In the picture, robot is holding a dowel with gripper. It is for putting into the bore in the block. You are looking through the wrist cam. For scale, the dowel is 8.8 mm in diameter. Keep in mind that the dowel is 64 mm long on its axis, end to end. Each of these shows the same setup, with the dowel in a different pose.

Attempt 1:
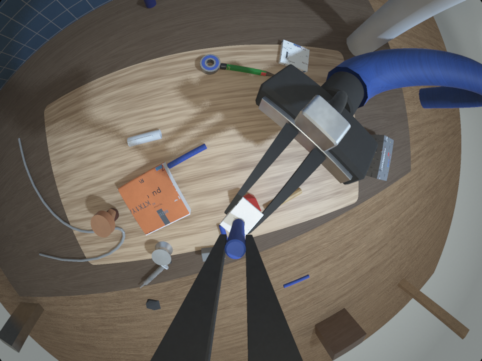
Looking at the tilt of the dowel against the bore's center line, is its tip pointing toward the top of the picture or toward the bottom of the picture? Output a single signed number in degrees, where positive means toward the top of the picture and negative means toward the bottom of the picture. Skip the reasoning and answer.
0
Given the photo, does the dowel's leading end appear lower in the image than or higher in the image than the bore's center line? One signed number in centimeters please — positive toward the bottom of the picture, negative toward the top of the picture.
0.01
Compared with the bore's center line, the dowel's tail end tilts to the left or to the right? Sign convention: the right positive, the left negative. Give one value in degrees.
0
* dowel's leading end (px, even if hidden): [238, 224]
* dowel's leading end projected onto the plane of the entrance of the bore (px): [238, 223]

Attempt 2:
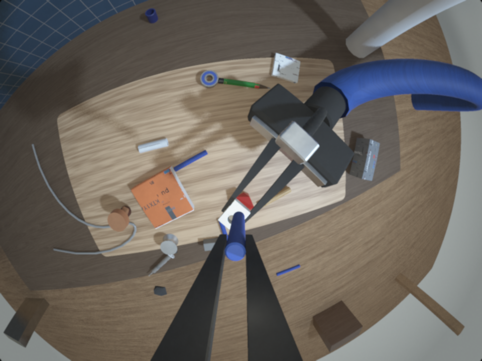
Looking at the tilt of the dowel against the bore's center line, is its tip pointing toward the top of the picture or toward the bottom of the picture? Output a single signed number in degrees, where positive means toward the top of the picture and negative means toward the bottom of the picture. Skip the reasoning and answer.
4
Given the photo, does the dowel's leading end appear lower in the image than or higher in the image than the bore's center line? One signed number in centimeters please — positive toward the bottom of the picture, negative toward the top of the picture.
-1.16
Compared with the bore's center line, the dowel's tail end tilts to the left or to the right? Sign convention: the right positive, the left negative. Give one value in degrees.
0
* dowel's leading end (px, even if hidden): [238, 216]
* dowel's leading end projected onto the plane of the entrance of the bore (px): [239, 208]

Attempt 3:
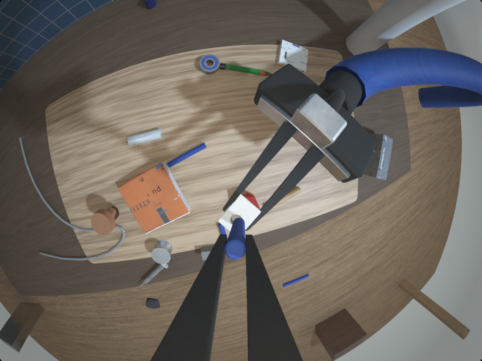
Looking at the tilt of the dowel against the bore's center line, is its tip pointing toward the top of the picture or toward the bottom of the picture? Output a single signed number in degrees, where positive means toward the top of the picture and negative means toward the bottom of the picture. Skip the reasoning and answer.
1
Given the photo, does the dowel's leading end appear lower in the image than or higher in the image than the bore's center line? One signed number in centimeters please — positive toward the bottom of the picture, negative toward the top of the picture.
0.16
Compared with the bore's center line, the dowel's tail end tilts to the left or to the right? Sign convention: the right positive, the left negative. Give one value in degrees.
0
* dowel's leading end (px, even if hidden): [239, 223]
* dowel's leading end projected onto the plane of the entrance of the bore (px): [239, 222]
